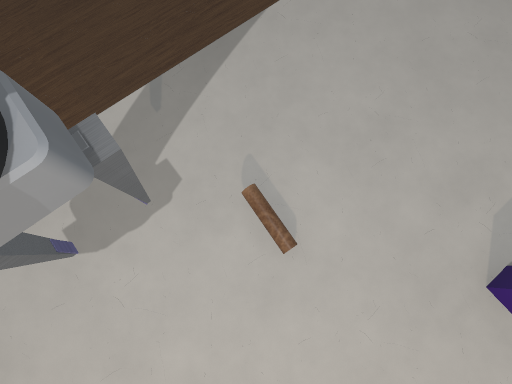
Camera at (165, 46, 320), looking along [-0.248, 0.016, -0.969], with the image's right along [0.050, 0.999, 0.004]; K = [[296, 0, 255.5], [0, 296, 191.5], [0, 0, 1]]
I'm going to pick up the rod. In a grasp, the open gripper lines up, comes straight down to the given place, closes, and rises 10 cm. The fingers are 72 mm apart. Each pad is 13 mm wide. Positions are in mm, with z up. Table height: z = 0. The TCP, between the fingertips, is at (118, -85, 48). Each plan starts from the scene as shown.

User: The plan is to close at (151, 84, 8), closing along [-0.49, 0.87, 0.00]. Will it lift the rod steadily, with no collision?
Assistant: Yes.

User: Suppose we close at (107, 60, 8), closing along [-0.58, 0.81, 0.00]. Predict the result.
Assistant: It's held firmly, and lifts cleanly.

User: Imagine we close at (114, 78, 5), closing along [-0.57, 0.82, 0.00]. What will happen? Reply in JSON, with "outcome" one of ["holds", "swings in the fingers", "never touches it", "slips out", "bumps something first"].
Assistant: {"outcome": "holds"}

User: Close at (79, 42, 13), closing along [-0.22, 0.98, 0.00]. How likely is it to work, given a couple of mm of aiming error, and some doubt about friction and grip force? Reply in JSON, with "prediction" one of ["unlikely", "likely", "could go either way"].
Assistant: {"prediction": "unlikely"}

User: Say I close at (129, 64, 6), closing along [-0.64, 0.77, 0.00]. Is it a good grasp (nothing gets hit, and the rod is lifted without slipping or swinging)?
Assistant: Yes
